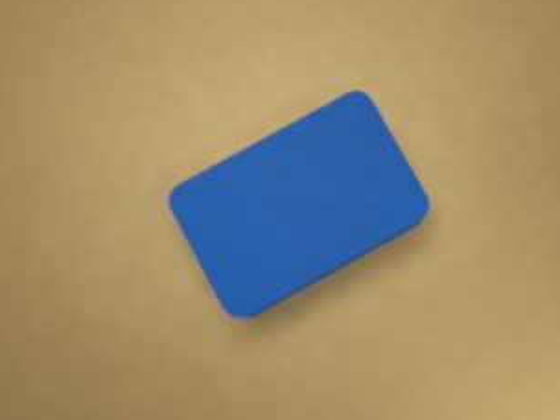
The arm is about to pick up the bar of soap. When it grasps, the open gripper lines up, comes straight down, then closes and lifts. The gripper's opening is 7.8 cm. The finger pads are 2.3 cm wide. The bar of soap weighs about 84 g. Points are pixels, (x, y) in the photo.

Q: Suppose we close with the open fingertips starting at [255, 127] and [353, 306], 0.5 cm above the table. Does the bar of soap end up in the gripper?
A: Yes
